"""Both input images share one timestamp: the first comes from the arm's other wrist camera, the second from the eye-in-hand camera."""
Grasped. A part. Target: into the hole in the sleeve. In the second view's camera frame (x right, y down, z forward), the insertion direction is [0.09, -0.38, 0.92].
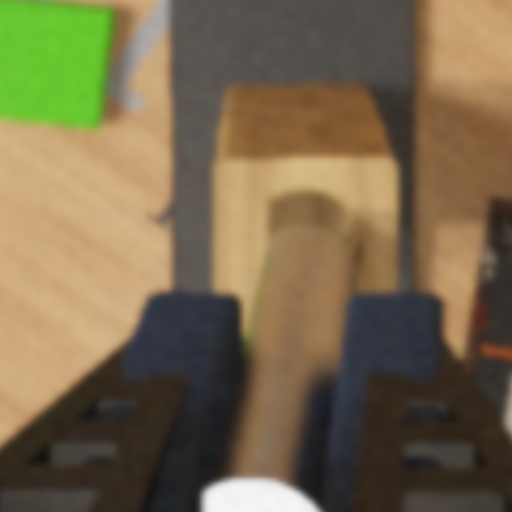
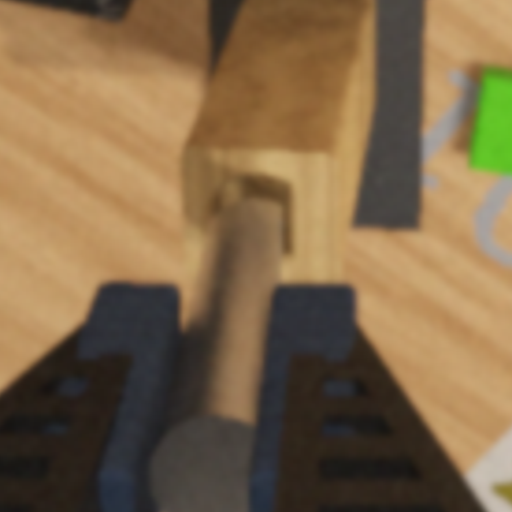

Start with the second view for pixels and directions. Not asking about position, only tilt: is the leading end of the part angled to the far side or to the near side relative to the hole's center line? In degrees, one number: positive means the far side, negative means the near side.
10
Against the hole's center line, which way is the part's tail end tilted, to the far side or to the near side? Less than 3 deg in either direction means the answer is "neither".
near side
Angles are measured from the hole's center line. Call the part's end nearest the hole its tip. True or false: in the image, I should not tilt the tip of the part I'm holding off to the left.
True
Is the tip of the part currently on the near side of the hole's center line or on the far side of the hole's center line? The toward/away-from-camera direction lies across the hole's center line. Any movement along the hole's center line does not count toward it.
near side
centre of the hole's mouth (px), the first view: (306, 247)
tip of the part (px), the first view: (302, 278)
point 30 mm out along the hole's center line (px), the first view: (314, 336)
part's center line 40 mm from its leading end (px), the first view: (260, 502)
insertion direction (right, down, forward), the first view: [-0.11, -0.07, 0.99]
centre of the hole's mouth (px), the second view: (260, 220)
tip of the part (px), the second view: (254, 245)
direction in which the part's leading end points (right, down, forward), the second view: [-0.01, -0.23, 0.97]
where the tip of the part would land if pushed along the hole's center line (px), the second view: (264, 211)
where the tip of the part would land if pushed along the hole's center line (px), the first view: (301, 259)
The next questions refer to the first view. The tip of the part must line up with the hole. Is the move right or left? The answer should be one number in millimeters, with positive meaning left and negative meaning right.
-0.5
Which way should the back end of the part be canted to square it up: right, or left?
It should be canted right.
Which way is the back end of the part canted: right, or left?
It's canted left.
